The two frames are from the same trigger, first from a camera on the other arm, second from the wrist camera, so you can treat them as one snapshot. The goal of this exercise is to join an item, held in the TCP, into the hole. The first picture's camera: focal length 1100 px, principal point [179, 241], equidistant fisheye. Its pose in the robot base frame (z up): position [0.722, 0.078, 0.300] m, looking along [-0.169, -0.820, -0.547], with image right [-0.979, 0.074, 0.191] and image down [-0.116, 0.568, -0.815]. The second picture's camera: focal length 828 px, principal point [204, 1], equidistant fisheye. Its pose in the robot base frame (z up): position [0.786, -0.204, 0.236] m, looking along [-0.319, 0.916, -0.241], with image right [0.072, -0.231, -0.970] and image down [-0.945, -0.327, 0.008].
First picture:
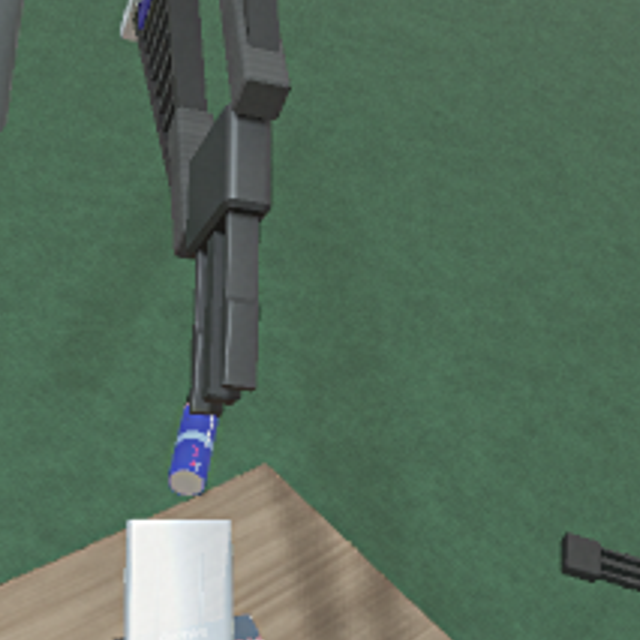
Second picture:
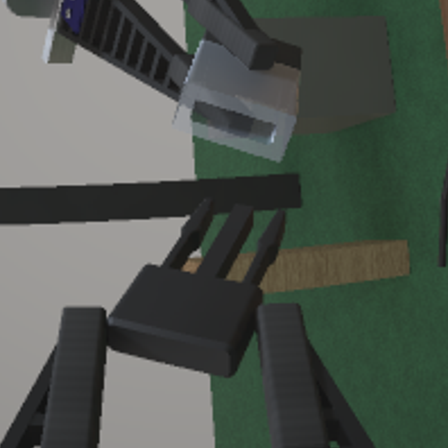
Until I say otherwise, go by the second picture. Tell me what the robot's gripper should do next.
Tilt the item's tail end 10.8° right, pivoting on its tip. Roll it 16.0° clockwise, as seen from its tail end. Shift the item 7 mm left and 8 mm toward the camera. Then guide it straight in.

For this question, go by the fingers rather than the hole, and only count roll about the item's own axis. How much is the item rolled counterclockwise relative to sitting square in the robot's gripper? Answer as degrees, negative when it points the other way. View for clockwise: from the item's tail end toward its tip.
-0.2

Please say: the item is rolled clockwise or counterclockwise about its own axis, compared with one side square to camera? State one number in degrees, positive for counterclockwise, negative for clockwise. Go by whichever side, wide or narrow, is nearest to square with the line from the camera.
+22.7

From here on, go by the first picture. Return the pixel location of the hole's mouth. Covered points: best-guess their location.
[179, 554]

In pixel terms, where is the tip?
[221, 401]

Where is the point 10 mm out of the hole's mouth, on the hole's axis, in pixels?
[179, 490]

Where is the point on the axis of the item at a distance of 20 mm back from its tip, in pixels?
[225, 287]

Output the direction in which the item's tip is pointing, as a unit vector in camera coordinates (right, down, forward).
[-0.04, 0.91, -0.41]

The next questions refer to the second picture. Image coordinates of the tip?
[244, 214]

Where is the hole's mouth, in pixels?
[233, 122]

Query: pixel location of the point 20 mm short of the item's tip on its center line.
[218, 262]

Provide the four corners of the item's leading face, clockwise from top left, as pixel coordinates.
[205, 197], [286, 210], [285, 231], [205, 217]

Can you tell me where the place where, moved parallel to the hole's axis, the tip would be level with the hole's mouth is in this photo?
[255, 154]

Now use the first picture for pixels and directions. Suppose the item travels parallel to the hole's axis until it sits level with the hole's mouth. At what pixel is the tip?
[224, 570]
